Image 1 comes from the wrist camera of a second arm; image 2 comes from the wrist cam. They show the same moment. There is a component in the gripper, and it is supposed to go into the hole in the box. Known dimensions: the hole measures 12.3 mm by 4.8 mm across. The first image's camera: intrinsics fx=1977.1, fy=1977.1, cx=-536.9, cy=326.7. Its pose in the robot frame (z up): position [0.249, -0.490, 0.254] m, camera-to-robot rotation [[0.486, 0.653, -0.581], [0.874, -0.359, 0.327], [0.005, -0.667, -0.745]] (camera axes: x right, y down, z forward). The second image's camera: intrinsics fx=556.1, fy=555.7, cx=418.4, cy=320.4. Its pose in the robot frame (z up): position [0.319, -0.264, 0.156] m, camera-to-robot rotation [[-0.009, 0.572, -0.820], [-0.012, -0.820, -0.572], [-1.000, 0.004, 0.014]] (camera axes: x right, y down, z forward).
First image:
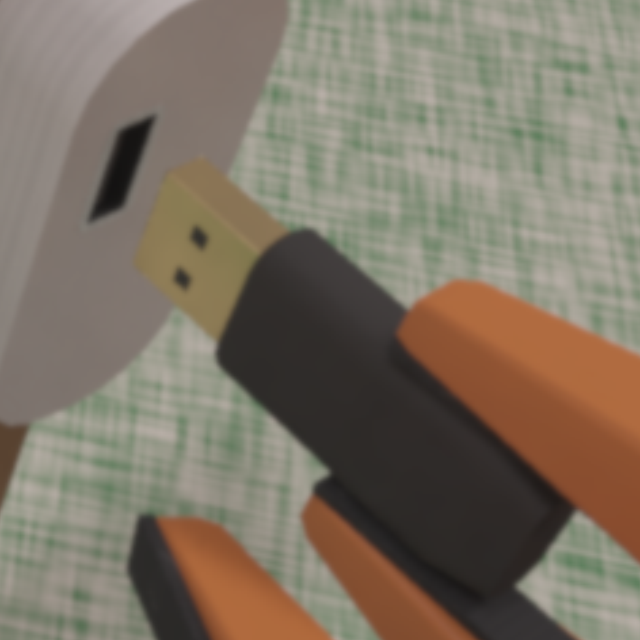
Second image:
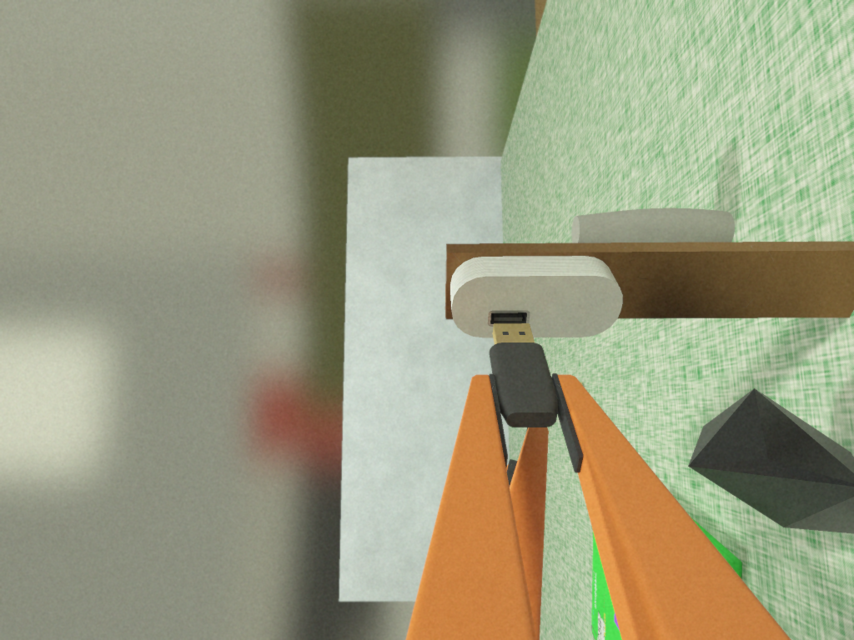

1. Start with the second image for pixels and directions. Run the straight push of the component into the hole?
Yes. It's lined up and straight, so guide it straight in.
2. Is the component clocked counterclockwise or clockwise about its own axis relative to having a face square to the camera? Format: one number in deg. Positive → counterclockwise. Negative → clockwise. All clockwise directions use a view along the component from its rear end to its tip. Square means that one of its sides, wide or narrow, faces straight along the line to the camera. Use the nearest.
-15
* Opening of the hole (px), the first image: (120,170)
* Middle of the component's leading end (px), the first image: (165,210)
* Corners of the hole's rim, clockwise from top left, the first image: (117,129), (157,112), (123,208), (84,225)
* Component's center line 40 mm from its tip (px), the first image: (514,524)
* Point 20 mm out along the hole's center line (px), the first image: (277,309)
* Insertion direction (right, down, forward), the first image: [-0.49, -0.65, 0.58]
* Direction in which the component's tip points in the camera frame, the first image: [-0.49, -0.66, 0.58]
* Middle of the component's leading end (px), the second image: (510,328)
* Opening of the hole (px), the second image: (508,318)
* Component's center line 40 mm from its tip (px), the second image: (530,414)
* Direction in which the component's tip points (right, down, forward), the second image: [0.01, -0.57, 0.82]
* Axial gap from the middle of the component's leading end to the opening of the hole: 6 mm
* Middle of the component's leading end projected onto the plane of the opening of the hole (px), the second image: (508,318)
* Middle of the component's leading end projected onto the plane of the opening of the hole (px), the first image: (120,169)
